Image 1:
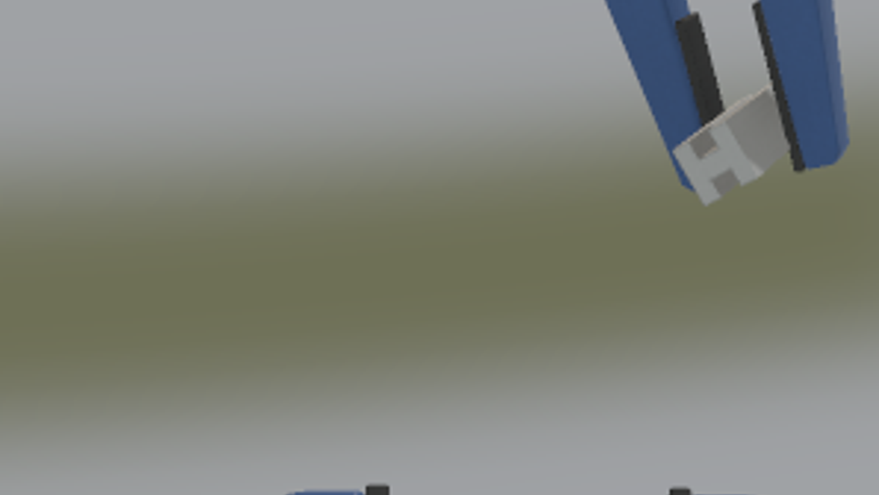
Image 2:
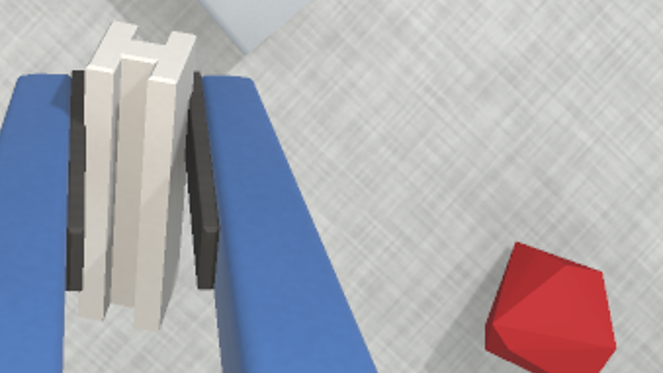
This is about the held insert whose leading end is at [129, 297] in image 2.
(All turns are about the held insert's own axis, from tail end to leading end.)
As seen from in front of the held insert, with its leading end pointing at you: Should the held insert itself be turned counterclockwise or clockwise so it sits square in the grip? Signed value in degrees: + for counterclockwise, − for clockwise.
-16
